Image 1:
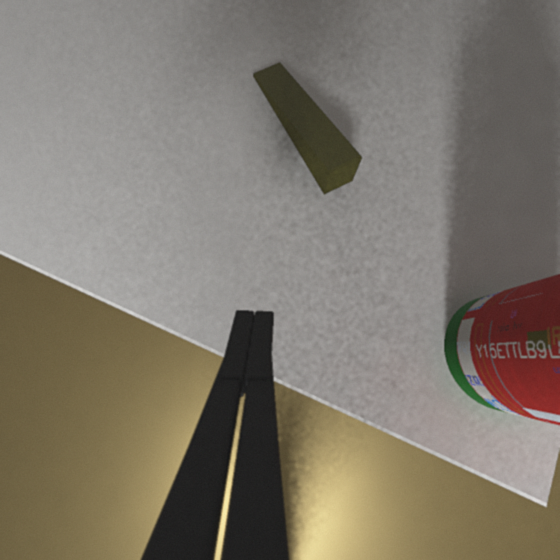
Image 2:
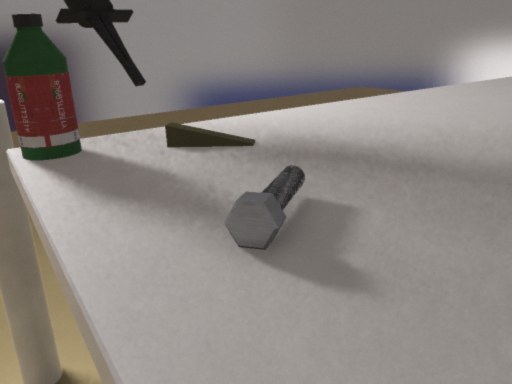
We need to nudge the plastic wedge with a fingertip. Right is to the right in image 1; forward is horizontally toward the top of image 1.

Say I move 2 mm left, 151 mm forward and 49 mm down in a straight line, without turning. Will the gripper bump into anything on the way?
No.
